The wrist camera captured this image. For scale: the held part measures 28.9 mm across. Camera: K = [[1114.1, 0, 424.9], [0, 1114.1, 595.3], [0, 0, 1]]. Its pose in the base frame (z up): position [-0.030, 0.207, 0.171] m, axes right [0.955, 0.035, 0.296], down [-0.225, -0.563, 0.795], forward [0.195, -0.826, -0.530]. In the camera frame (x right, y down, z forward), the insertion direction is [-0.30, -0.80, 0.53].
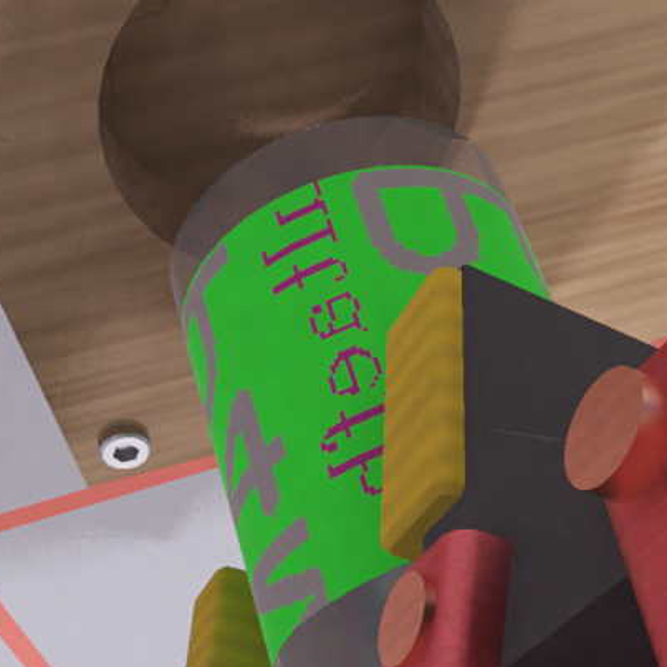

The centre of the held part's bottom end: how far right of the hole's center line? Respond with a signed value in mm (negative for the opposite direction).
0
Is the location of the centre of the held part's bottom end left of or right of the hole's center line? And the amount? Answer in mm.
0 mm
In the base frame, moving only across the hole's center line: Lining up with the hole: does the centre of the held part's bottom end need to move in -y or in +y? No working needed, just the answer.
+y
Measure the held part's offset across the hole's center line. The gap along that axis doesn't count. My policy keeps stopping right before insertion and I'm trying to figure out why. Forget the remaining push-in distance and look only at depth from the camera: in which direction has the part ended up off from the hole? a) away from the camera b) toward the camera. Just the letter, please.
a
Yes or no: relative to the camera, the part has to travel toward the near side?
Yes
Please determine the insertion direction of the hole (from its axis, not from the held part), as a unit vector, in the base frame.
[0.00, 0.00, -1.00]
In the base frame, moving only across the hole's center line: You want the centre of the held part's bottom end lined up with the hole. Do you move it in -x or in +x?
-x
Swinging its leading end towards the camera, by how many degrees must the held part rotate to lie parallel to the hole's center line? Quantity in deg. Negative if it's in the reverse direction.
-11
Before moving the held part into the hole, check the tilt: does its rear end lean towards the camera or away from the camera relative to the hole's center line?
away
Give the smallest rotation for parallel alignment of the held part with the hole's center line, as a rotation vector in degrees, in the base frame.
[-11, 0, 0]
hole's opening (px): (286, 121)
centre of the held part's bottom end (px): (336, 235)
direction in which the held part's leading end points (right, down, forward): [-0.29, -0.89, 0.36]
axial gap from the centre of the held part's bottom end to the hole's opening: 9 mm
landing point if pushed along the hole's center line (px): (309, 171)
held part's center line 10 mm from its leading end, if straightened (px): (367, 313)
